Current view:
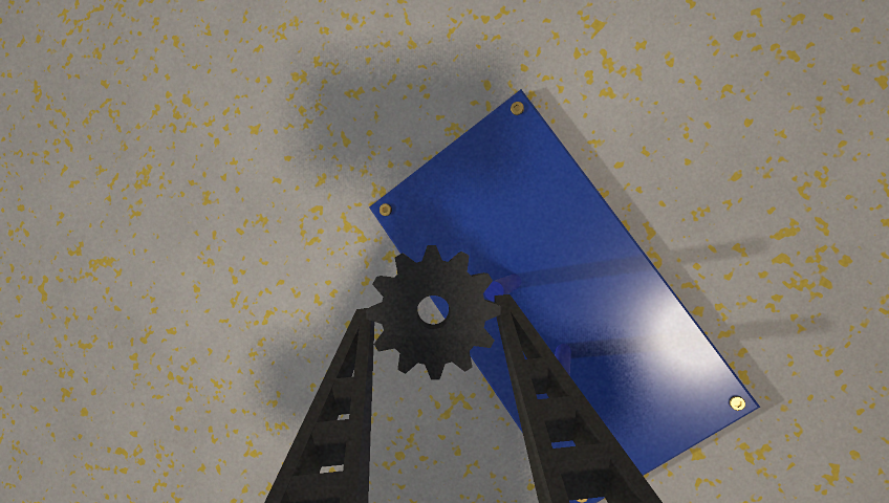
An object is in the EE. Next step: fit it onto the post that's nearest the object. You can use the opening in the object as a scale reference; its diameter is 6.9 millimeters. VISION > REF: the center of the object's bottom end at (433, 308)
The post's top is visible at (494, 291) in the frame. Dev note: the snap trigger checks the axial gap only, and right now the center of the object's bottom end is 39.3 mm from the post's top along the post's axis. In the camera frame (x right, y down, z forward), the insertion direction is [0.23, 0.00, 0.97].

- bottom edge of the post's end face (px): (494, 301)
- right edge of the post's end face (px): (503, 291)
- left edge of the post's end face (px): (484, 291)
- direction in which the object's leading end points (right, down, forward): [-0.03, 0.02, 1.00]
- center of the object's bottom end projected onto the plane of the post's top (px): (467, 294)
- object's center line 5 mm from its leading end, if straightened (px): (427, 311)
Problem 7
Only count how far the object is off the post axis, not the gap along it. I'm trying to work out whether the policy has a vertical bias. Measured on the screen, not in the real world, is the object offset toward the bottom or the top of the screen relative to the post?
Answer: Bottom
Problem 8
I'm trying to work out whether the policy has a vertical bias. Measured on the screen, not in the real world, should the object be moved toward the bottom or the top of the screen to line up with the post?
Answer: Top
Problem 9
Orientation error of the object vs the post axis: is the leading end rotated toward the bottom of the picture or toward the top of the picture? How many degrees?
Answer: 1° down
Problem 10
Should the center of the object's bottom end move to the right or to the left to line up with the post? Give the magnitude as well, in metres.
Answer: 0.008 m right
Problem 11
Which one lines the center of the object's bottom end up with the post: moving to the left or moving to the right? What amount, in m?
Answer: 0.008 m right
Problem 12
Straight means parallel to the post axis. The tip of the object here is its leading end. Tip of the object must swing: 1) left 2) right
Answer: 2
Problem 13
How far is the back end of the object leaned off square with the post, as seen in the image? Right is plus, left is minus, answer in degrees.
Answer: 15°
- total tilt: 15°
